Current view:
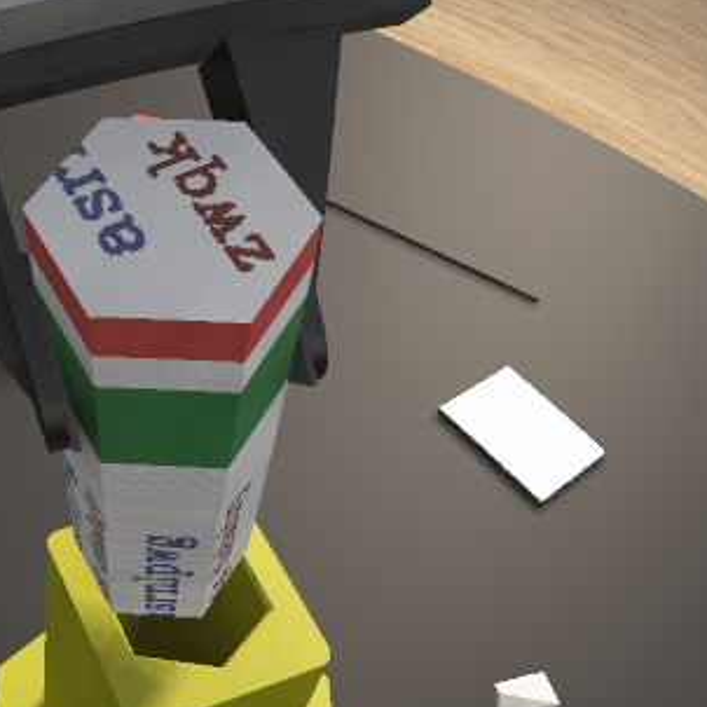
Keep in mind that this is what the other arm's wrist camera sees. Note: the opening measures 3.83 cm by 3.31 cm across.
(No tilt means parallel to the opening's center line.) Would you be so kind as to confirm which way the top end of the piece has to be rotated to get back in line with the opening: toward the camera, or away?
Away

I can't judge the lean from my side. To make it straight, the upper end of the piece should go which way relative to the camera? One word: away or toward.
away

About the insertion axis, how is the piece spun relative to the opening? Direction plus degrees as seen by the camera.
CCW 4°

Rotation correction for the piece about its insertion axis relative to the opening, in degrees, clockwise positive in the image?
+4

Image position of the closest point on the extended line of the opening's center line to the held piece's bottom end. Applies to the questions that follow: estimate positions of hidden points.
(193, 563)

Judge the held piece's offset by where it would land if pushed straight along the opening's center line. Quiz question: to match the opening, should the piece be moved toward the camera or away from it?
Toward it

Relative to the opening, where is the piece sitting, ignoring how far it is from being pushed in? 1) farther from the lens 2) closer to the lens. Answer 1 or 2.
1

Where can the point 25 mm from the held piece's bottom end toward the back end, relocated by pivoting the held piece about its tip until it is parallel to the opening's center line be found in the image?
(173, 468)

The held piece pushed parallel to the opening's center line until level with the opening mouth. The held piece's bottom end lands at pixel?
(155, 577)

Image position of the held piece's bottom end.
(161, 543)

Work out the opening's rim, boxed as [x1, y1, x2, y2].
[106, 533, 265, 664]

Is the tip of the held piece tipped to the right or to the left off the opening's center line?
Right

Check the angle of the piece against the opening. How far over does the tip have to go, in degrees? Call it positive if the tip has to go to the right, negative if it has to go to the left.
-2°

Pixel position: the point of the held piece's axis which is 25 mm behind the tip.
(163, 495)

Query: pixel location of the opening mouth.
(186, 596)
